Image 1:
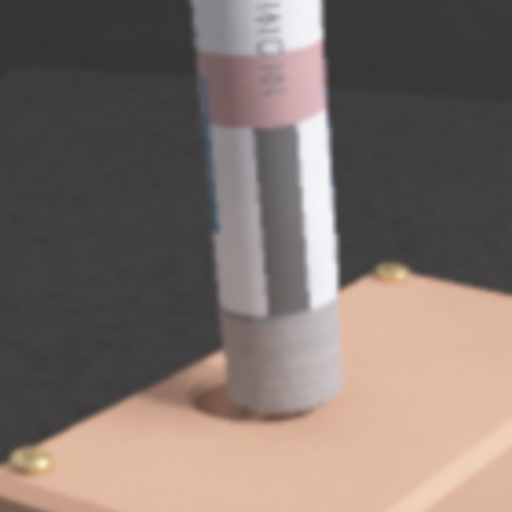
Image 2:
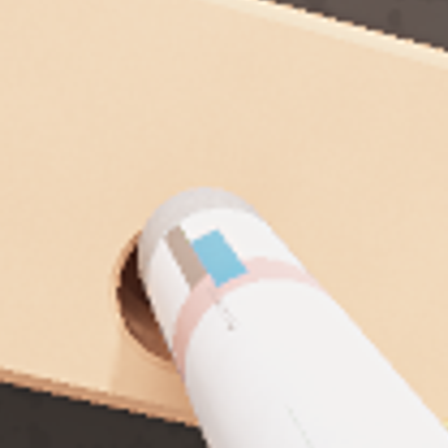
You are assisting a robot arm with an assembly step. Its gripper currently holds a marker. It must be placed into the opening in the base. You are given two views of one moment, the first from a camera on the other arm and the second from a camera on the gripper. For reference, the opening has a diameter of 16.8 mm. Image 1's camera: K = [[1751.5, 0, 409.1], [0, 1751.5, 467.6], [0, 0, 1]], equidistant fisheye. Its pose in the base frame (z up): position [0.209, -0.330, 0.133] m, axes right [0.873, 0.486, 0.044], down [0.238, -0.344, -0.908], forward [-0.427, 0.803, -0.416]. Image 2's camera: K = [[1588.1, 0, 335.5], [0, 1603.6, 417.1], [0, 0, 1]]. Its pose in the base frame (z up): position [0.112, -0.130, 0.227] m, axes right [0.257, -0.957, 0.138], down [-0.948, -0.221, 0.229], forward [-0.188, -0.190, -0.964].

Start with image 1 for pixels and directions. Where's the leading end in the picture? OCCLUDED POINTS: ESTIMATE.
[285, 393]
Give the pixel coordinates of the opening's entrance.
[254, 396]
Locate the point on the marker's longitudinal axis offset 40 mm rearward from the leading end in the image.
[263, 105]
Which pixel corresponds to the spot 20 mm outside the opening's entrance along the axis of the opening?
[256, 256]
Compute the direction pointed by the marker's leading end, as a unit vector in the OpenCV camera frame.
[0.04, 0.89, 0.46]
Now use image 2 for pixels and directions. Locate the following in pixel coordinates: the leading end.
[204, 254]
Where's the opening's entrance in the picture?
[189, 295]
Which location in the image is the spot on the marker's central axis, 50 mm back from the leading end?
[276, 372]
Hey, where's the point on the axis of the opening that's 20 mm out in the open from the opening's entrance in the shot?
[198, 325]
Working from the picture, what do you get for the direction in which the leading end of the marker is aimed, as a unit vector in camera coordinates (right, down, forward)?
[-0.20, -0.30, 0.93]
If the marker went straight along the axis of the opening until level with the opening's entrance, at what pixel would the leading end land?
[203, 252]
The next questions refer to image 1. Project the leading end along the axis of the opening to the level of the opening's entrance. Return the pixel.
[285, 405]
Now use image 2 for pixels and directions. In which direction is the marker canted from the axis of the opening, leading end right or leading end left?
left
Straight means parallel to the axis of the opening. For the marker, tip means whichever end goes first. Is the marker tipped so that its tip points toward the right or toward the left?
Its tip points toward the left.
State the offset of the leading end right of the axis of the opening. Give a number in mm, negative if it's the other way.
+1.8
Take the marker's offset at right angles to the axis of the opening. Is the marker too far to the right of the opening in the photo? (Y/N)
Y
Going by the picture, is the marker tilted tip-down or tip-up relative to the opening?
tip-up
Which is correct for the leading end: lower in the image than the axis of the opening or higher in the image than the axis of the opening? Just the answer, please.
higher
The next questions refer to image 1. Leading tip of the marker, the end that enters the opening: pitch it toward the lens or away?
Toward the lens
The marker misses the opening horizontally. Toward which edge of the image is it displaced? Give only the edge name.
right
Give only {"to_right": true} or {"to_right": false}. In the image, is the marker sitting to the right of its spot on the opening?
{"to_right": true}
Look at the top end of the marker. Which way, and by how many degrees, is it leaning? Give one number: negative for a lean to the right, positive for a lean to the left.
+5°
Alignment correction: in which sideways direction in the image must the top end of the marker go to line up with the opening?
Right
